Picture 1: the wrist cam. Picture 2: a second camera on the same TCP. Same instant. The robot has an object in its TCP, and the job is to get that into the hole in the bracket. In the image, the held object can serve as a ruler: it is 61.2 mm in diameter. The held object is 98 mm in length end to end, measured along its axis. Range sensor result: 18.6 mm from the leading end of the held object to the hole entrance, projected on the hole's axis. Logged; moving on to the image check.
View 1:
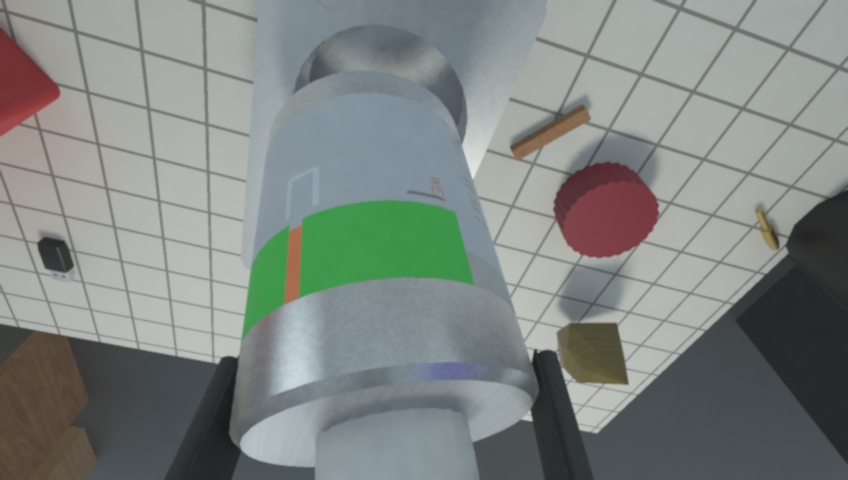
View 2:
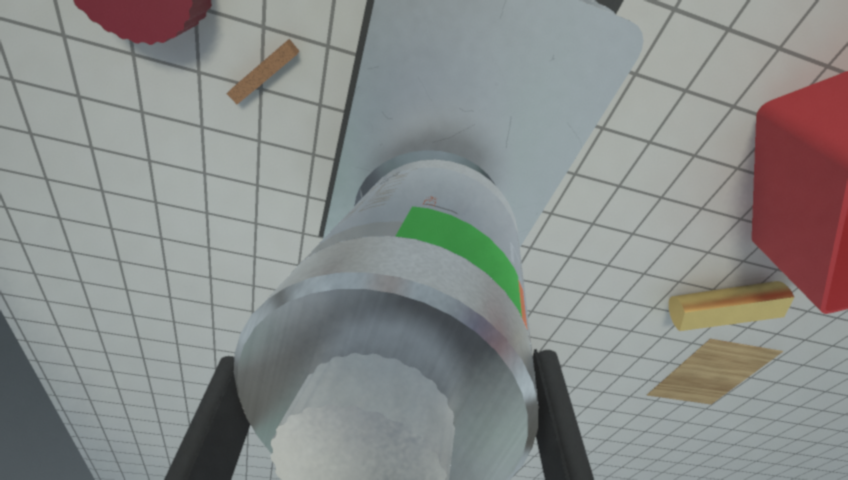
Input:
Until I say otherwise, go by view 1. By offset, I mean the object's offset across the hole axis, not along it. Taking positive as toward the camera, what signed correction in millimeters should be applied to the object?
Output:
+5 mm
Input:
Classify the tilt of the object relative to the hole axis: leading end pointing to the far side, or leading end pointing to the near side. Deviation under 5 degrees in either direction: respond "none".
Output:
near side
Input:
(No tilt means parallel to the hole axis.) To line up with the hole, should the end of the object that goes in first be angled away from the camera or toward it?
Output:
away
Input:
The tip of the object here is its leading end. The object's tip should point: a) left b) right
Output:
b
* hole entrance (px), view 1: (380, 121)
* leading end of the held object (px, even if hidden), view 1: (366, 154)
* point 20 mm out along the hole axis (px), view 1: (373, 144)
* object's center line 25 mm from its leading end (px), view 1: (371, 209)
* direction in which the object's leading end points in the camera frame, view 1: [-0.15, -0.78, 0.61]
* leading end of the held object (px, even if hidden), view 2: (436, 237)
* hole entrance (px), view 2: (428, 217)
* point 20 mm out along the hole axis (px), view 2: (428, 248)
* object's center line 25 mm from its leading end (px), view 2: (425, 268)
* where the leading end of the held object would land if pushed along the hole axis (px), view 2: (434, 209)
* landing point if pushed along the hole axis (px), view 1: (373, 132)
